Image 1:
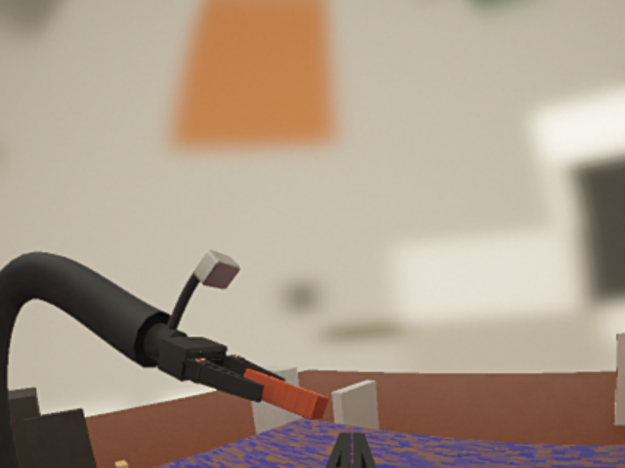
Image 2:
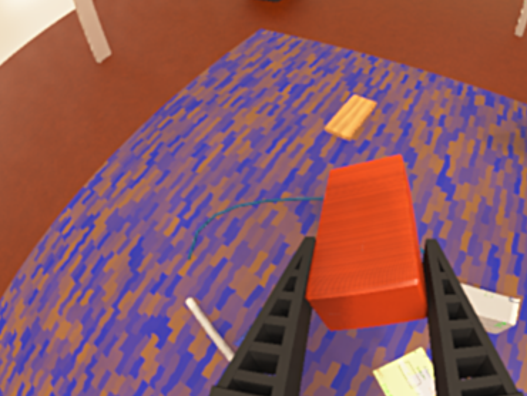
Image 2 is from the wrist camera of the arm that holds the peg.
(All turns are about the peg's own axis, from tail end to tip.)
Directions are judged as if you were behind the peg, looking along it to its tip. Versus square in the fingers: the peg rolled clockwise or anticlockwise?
anticlockwise
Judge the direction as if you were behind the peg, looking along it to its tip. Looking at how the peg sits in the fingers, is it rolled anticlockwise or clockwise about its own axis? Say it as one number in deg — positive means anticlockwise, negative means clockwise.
15
